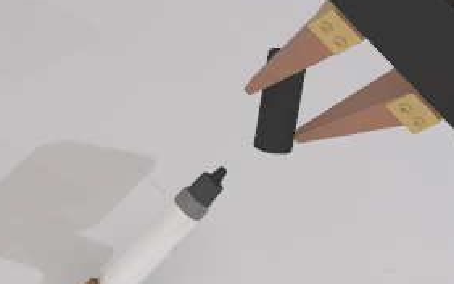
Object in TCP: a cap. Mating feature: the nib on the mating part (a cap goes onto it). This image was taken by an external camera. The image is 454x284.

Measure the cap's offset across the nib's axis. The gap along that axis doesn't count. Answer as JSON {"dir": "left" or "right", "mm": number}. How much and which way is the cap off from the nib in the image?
{"dir": "right", "mm": 9.8}
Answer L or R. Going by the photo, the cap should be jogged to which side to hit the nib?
L
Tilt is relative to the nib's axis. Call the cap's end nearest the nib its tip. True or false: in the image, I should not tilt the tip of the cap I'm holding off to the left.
False
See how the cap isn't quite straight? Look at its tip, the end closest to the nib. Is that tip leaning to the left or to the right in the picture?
Right
